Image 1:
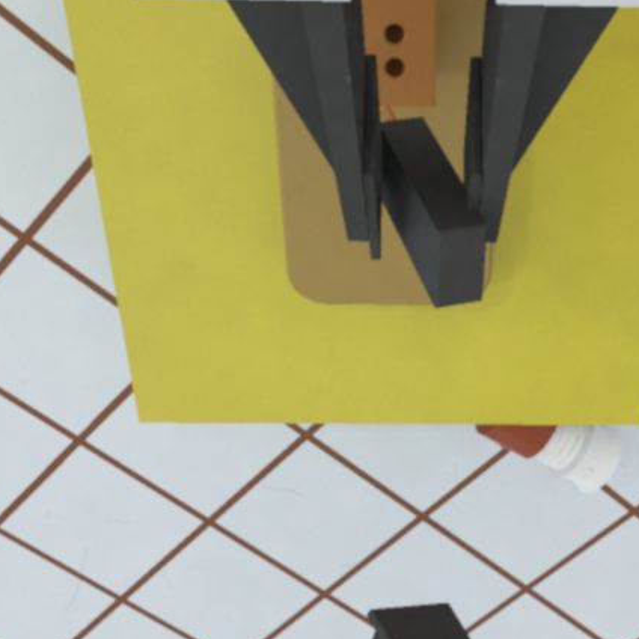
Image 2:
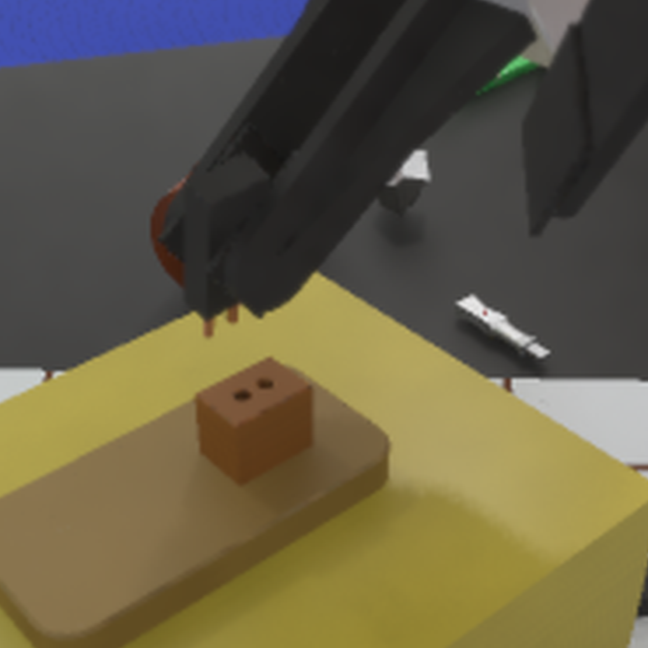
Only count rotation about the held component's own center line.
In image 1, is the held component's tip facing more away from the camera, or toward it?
away
